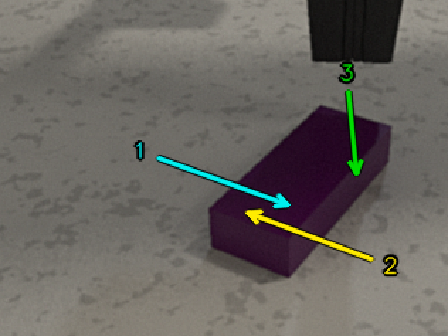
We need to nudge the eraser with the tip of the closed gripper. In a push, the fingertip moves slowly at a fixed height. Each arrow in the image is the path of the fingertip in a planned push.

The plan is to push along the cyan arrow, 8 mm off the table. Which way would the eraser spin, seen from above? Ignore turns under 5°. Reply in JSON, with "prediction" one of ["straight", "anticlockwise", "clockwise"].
{"prediction": "anticlockwise"}

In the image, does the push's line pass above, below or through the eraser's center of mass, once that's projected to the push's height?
Below it

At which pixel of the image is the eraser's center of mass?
(306, 183)

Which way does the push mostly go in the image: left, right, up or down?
right

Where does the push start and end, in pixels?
From (158, 158) to (287, 204)
